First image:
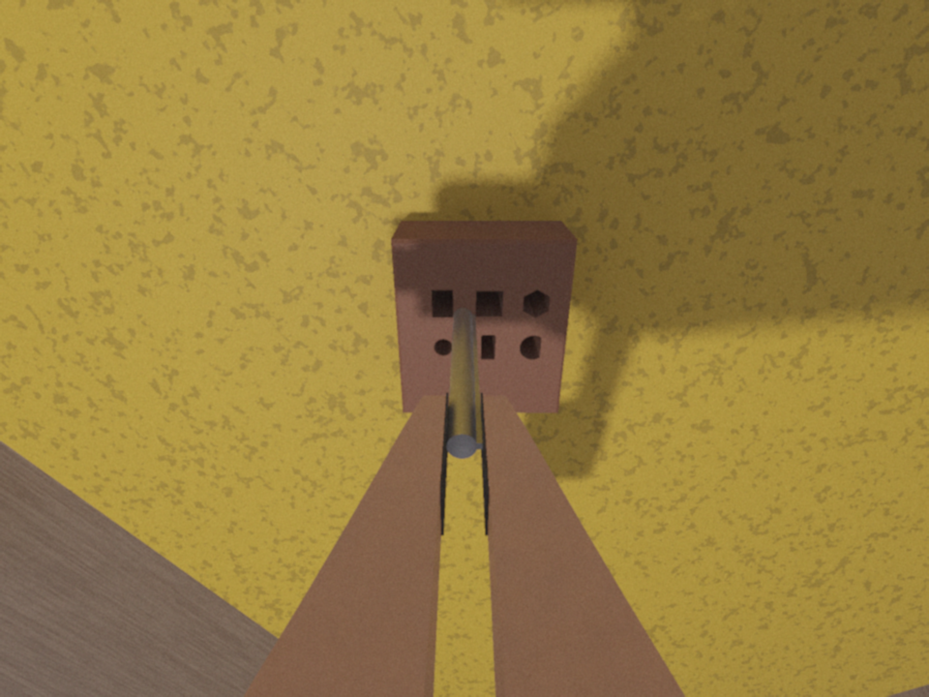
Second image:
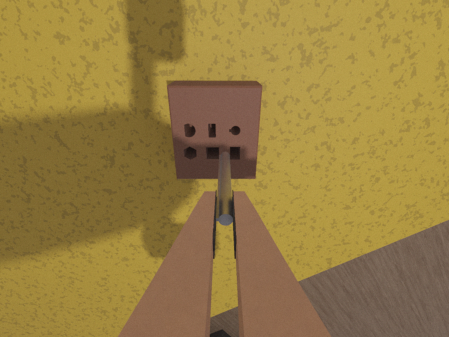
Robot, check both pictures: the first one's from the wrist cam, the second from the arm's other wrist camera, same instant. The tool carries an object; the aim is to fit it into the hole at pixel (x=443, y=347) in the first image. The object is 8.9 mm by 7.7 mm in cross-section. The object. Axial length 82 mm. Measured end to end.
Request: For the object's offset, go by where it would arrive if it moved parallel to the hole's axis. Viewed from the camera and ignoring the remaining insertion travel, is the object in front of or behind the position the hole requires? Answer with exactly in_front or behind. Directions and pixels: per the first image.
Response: in_front

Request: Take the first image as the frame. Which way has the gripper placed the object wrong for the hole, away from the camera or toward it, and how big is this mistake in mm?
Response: Toward the camera, 19 mm.

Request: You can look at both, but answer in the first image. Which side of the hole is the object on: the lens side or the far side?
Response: the lens side

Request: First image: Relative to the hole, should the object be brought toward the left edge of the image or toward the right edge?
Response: It should be brought toward the left edge.

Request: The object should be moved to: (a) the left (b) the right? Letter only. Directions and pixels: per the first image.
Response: a
